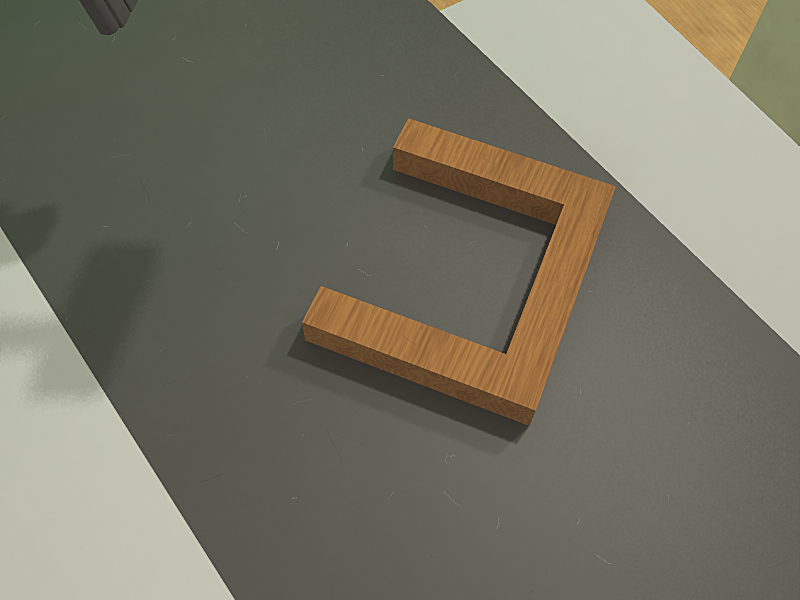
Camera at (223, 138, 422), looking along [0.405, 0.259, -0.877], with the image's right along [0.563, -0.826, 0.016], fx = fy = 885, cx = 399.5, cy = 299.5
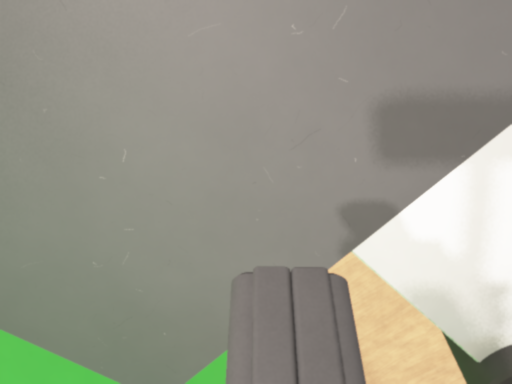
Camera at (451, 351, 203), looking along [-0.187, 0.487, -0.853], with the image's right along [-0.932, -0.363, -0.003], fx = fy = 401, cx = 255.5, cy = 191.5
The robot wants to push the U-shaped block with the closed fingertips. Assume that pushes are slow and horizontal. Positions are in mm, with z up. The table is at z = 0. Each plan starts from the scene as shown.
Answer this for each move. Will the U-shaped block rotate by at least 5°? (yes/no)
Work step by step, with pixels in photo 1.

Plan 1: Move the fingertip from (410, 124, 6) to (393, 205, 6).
Center of mass: (489, 270)
Path: (623, 444) to (467, 385)
Looking along the push, its line passes 66 mm left of the center of mass.
Pushing on the left turns it clockwise.
Answer: yes

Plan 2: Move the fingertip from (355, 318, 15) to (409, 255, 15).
Center of mass: (489, 270)
Path: (243, 319) to (403, 304)
Looking along the push, its line passes 18 mm right of the center of mass.
Pushing on the right turns it counterclockwise.
Answer: yes

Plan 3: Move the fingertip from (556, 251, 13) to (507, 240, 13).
Center of mass: (489, 270)
Path: (549, 131) to (522, 194)
Looking along the push, its line passes 1 mm left of the center of mass.
That leaves almost no lever to turn it.
Answer: no

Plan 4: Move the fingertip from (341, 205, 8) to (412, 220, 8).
Center of mass: (489, 270)
Path: (408, 465) to (460, 340)
The line of the push goes through the center of mass.
That leaves almost no lever to turn it.
Answer: no

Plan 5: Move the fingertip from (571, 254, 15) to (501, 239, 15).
Center of mass: (489, 270)
Path: (557, 110) to (519, 201)
Looking along the push, its line passes 1 mm left of the center of mass.
That leaves almost no lever to turn it.
Answer: no
